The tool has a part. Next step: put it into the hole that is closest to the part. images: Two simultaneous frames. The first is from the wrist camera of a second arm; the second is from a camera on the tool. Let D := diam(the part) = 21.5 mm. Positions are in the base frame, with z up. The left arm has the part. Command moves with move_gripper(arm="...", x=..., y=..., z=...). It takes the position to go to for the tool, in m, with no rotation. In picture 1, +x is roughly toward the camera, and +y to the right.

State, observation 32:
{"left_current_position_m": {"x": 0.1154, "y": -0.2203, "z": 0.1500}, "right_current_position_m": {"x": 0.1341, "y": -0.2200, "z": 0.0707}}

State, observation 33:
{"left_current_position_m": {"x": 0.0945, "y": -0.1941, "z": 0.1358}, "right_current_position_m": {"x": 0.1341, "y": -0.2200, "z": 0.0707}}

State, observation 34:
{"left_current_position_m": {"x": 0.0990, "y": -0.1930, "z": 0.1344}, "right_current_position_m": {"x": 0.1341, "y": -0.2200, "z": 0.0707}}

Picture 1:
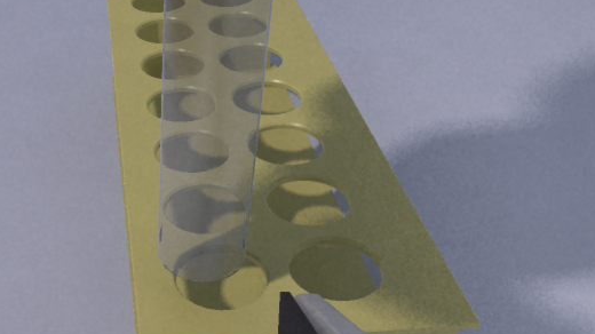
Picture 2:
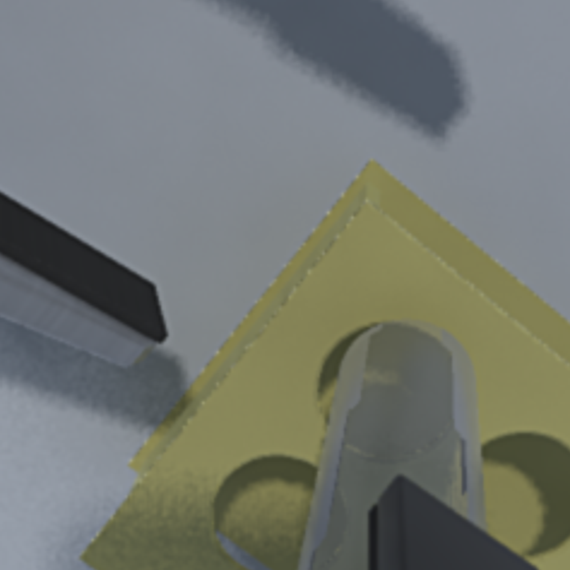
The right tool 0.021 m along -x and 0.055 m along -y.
move_gripper(arm="right", x=0.1131, y=-0.2750, z=0.0707)
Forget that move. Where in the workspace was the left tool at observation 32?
{"x": 0.1154, "y": -0.2203, "z": 0.1500}
